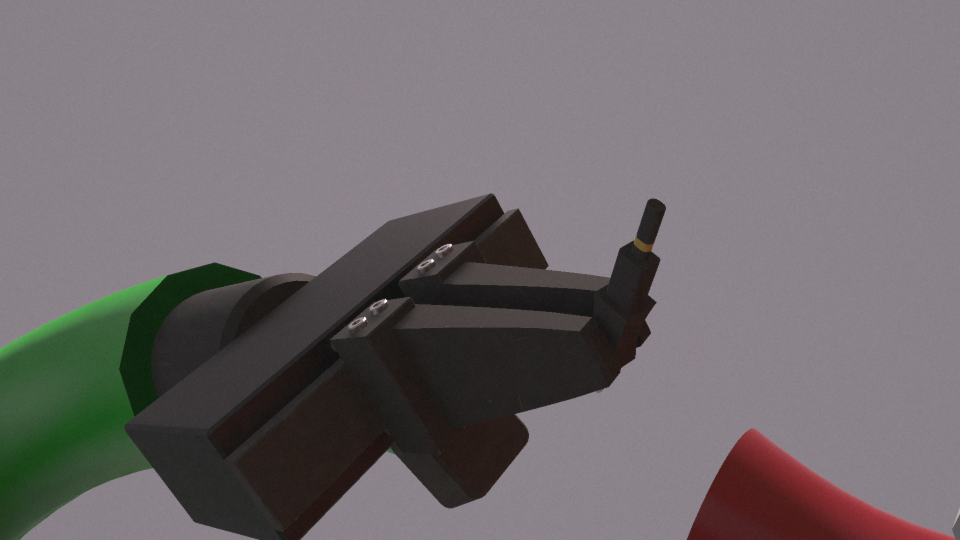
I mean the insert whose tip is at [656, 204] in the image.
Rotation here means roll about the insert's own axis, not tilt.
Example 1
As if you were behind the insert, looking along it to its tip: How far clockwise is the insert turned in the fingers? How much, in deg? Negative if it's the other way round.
-15

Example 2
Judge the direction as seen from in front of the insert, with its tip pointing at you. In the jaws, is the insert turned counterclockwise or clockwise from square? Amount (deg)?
clockwise, 15°
